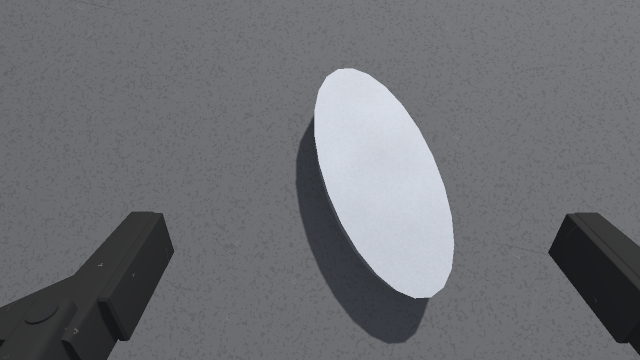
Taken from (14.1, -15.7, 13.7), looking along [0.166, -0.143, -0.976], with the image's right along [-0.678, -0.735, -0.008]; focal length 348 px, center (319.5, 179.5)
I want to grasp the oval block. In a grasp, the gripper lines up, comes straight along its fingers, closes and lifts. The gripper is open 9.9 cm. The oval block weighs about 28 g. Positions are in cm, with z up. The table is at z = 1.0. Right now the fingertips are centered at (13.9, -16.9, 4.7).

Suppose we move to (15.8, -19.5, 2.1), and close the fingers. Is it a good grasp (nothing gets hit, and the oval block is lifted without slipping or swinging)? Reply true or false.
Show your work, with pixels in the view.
Open fingertips: (227, 145) and (512, 145)
Their height above the table: 1.1 cm
Way in: clear.
The fingers overlap it by 0.8 cm from their tips.
Width at the pads: 4.1 cm
Once gripped, the pads press on it about 15° from head-on.
Weight: about 28 g
Center of mass: (378, 178)
The pads can hold that.
Answer: true

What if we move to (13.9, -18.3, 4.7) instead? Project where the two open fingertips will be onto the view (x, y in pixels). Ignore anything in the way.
(213, 194) and (590, 195)

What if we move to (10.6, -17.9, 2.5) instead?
(294, 294) and (617, 295)
